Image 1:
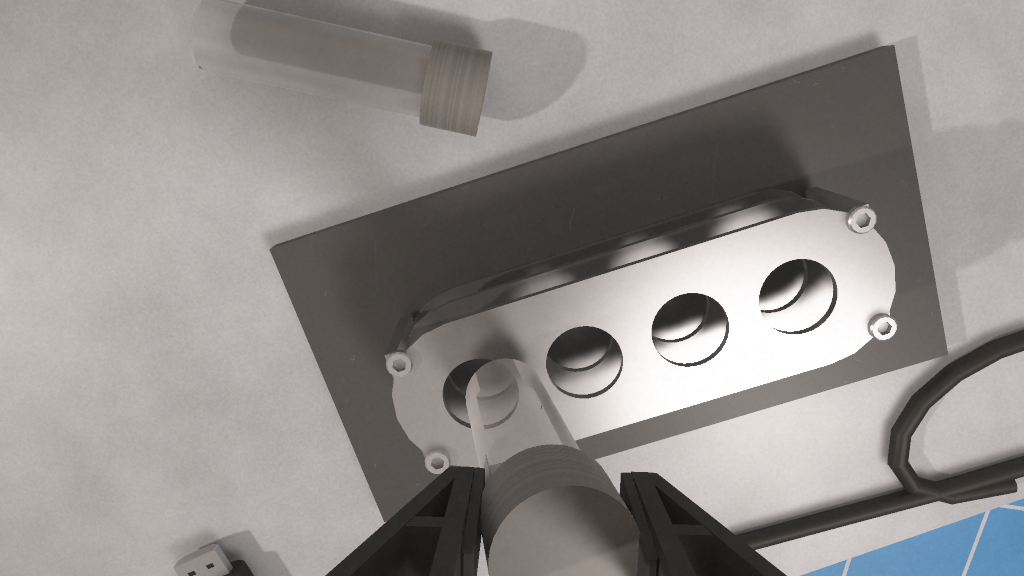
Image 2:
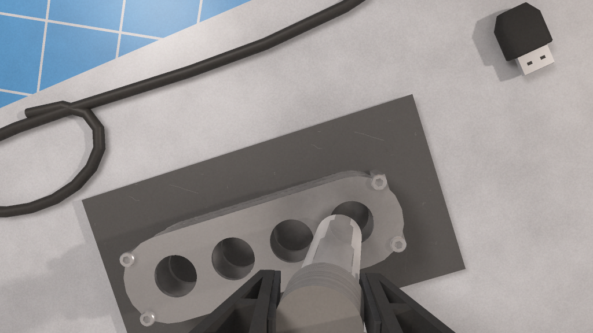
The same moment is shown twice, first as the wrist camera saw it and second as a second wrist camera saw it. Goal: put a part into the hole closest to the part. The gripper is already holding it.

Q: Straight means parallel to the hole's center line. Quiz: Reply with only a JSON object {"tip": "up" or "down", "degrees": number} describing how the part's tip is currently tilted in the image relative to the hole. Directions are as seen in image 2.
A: {"tip": "up", "degrees": 5.2}
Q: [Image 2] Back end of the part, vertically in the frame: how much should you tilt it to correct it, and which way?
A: 5.2°, up
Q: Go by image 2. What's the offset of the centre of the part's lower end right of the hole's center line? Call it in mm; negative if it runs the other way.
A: -5
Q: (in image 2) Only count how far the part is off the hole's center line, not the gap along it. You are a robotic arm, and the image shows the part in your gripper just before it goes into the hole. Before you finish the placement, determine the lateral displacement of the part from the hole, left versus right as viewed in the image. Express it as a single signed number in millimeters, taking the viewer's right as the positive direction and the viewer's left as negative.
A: -5 mm
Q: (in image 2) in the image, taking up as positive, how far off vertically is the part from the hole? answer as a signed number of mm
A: -3 mm
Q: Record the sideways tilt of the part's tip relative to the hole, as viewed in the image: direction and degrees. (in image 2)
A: Right, 6.6°
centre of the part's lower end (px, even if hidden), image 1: (504, 394)
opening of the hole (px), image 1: (480, 394)
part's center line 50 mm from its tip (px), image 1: (543, 498)
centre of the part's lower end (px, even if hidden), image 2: (338, 235)
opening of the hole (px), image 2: (351, 223)
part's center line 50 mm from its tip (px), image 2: (325, 293)
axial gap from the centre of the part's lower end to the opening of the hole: 8 mm
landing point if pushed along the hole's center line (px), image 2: (338, 231)
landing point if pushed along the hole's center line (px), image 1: (503, 381)
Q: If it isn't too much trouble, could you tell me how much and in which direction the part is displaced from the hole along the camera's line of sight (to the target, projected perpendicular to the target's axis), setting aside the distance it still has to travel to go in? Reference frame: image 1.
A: 3 mm toward the camera
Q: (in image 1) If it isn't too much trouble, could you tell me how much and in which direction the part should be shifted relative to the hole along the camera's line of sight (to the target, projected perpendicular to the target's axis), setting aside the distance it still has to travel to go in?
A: 3 mm away from the camera
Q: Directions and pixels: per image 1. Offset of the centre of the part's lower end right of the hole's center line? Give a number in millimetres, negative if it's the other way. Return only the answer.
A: +5
